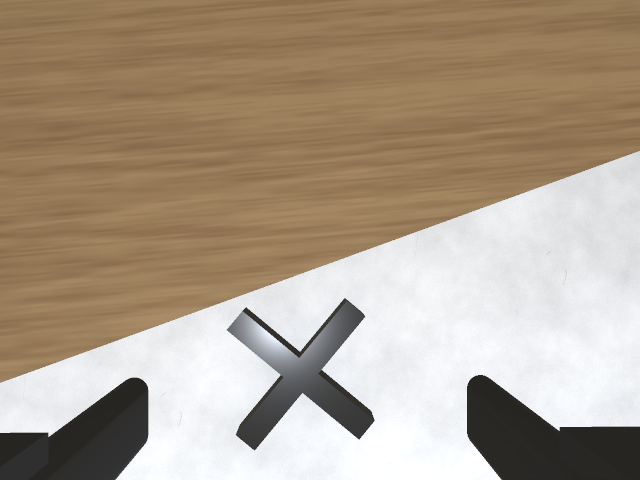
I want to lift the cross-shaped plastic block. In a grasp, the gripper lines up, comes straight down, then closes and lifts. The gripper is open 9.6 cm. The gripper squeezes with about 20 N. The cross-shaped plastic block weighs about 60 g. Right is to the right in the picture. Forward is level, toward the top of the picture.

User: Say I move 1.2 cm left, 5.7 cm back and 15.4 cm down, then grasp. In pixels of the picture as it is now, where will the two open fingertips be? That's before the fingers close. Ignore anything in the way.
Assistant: (225, 395) and (361, 394)

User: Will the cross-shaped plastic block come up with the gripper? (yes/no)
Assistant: no

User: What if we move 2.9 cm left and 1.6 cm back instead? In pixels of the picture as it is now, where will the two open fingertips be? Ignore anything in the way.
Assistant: (52, 467) and (372, 463)

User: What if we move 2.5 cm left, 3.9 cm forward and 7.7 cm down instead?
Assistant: (166, 266) and (355, 266)
